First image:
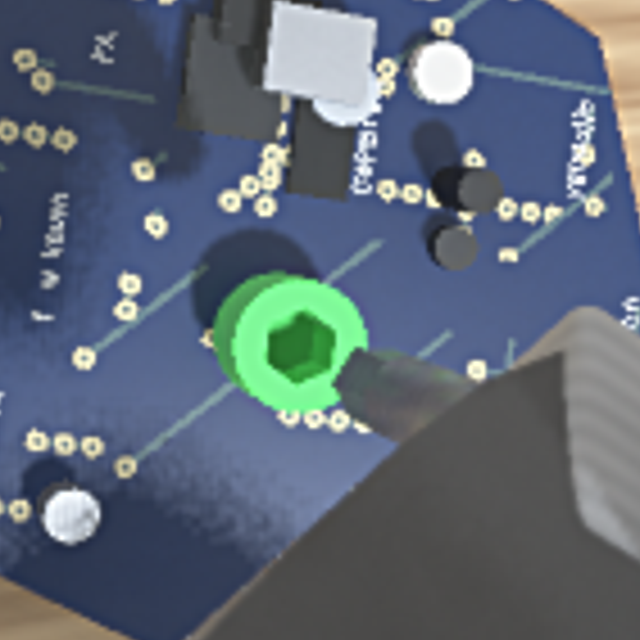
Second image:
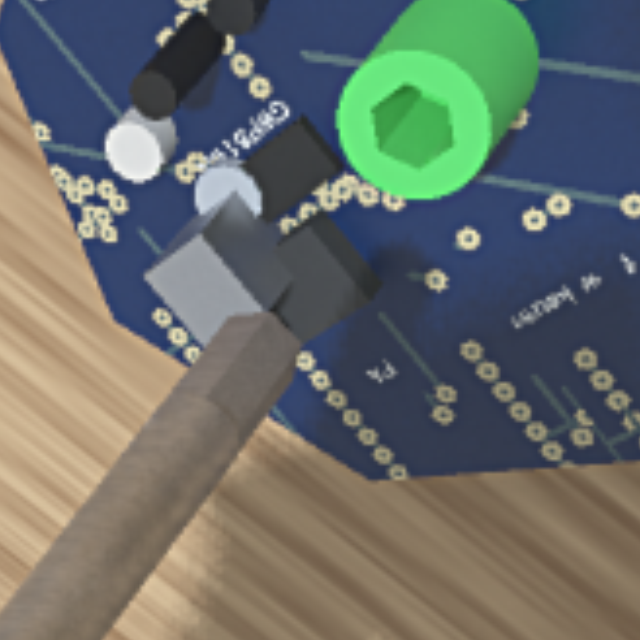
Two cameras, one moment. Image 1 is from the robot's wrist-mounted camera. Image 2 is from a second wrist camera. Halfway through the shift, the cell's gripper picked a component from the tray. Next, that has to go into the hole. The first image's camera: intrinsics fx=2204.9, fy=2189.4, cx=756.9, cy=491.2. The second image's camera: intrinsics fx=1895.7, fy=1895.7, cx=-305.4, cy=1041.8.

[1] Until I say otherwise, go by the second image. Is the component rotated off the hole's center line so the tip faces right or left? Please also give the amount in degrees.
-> 0°
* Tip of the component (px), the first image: (370, 383)
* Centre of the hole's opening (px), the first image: (301, 346)
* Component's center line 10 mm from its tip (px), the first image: (407, 400)
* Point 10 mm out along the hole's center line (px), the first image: (330, 359)
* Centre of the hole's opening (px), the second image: (412, 127)
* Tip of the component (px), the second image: (263, 345)
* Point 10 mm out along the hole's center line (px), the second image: (353, 205)
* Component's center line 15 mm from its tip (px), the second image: (160, 481)
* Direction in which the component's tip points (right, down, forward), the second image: [0.57, -0.74, 0.36]
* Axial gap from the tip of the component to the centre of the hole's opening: 0.0258 m
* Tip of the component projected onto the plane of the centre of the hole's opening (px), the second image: (422, 134)
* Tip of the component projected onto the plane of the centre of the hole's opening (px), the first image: (290, 348)

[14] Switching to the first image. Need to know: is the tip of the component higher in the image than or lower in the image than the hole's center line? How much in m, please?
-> 0.0001 m lower
